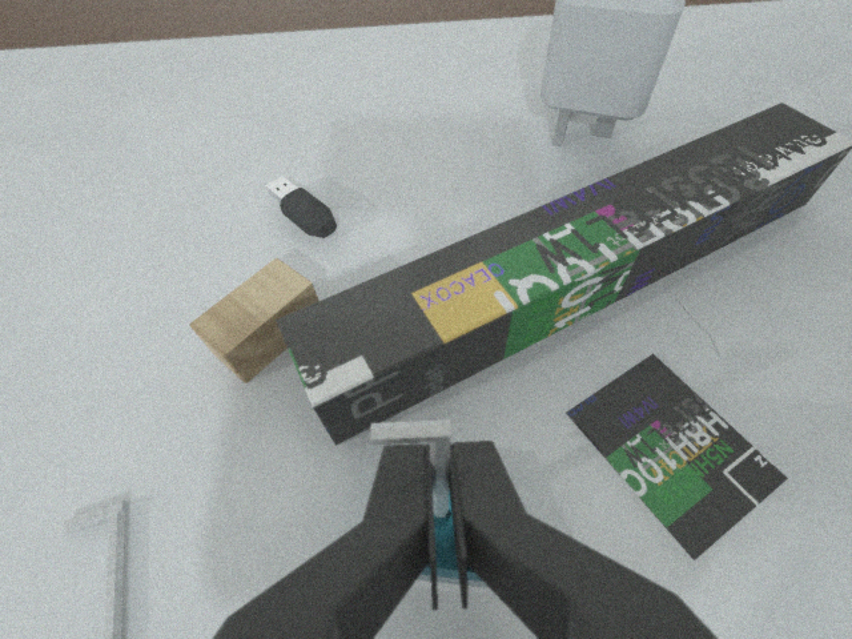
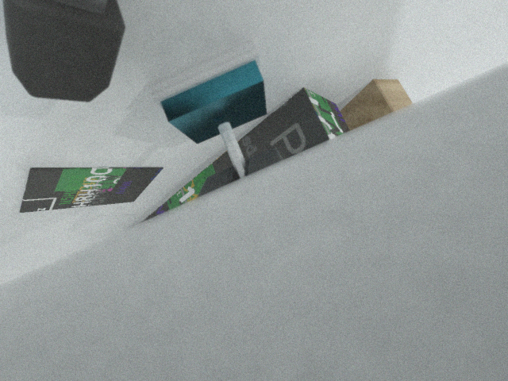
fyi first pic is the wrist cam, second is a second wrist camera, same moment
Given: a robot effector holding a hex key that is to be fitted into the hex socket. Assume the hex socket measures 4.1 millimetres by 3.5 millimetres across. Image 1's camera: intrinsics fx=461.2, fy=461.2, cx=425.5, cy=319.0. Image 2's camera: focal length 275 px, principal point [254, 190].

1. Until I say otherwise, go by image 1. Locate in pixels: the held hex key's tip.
[440, 510]
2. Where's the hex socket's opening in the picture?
[443, 513]
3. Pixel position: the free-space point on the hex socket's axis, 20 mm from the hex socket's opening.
[443, 474]
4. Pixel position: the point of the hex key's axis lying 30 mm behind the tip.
[439, 444]
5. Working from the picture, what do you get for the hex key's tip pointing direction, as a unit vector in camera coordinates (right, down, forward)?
[0.03, 0.70, 0.71]
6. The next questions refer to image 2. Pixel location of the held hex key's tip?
[223, 124]
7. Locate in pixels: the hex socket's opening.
[218, 118]
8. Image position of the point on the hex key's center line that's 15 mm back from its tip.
[242, 170]
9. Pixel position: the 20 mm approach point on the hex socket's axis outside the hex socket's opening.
[243, 179]
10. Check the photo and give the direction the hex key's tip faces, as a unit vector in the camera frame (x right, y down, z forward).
[-0.38, -0.92, 0.08]
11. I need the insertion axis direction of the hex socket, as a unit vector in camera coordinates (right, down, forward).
[-0.38, -0.92, 0.08]
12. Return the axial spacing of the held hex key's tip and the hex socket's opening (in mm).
2 mm
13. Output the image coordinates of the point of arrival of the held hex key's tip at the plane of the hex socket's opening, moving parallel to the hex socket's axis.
[220, 117]
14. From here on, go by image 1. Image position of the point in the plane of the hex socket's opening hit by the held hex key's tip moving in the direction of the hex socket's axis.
[440, 514]
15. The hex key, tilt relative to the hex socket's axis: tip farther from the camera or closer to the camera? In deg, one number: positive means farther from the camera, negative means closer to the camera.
0
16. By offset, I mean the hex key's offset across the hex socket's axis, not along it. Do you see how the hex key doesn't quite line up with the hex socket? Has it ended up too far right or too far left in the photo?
It's ended up too far left.
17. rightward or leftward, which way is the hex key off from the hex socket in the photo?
leftward
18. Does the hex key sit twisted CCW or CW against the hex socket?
It sits twisted 8° CCW.
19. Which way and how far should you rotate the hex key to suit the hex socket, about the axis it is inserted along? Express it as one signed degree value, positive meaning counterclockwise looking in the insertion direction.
-8°
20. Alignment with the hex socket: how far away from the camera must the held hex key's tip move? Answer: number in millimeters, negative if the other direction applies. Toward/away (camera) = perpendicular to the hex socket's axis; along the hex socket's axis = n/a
0
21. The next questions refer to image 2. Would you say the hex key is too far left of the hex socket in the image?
No
